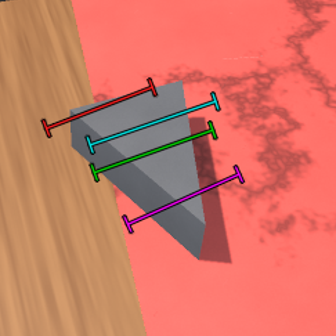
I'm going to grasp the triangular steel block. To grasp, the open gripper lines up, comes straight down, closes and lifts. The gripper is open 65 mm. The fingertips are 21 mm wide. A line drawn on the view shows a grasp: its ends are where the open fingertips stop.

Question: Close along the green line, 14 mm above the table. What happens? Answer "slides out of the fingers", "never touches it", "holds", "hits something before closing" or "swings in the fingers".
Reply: holds
